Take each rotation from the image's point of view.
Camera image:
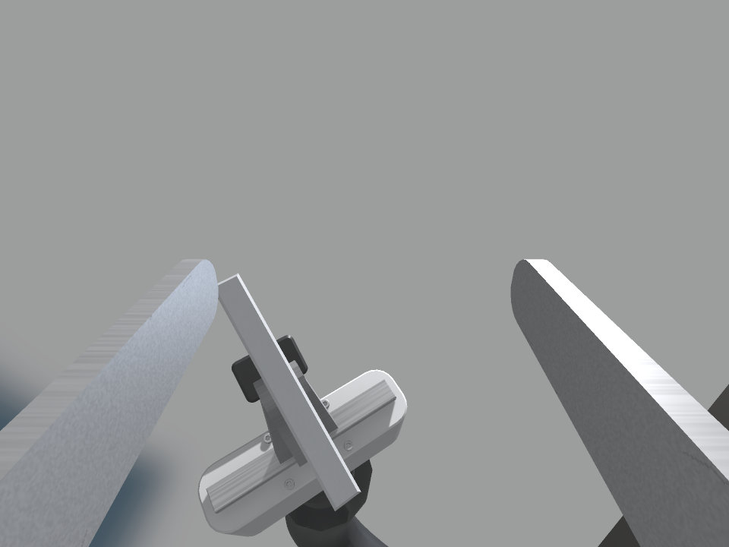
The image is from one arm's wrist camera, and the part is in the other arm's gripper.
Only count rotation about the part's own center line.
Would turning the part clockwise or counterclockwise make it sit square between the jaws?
clockwise

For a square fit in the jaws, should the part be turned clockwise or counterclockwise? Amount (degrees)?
clockwise, 2 degrees
